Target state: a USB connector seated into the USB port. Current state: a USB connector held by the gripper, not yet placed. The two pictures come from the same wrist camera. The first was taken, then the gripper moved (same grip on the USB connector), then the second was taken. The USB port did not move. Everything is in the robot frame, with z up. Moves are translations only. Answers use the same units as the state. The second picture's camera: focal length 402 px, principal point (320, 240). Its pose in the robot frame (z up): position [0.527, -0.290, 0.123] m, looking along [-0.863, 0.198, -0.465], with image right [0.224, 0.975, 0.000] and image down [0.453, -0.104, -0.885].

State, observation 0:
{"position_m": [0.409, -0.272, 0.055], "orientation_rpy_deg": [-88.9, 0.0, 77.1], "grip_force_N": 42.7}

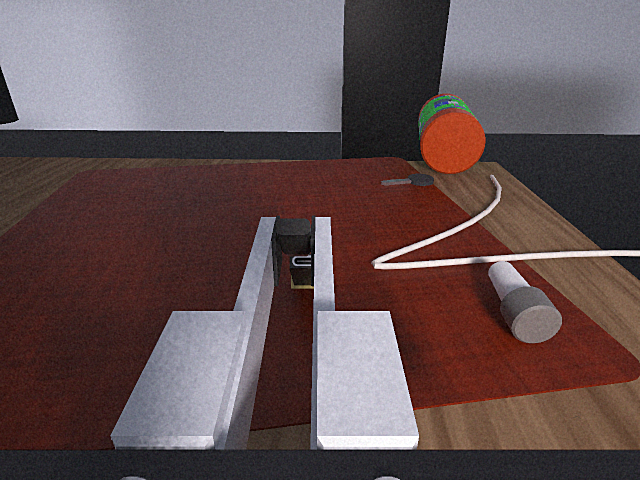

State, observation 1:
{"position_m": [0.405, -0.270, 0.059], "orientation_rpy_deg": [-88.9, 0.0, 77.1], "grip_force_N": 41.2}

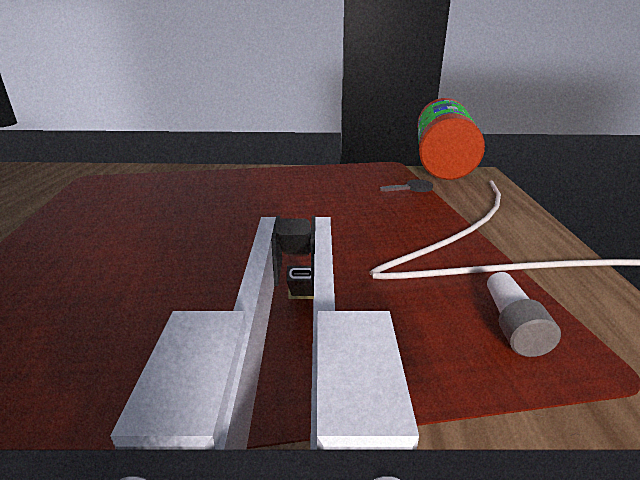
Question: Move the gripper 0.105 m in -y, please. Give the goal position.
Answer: [0.405, -0.375, 0.059]
